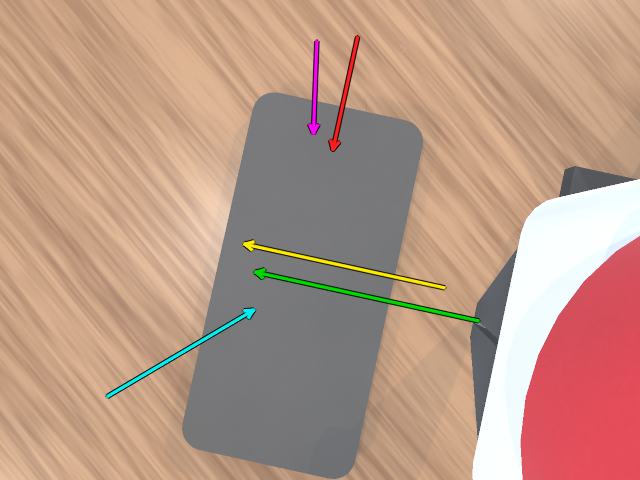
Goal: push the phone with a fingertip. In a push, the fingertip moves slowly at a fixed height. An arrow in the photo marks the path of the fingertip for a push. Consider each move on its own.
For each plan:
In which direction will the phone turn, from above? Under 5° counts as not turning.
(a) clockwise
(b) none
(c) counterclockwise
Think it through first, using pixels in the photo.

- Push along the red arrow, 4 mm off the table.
Center of mass: (303, 283)
Path: (357, 37) to (333, 149)
The line of the push goes through the center of mass.
That leaves almost no lever to turn it.
Answer: b

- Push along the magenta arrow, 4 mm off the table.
Center of mass: (303, 283)
Path: (316, 41) to (313, 132)
Looking along the push, its line passes 2 mm left of the center of mass.
That leaves almost no lever to turn it.
Answer: b

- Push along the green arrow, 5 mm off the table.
Center of mass: (303, 283)
Path: (478, 320) to (255, 272)
The line of the push goes through the center of mass.
That leaves almost no lever to turn it.
Answer: b
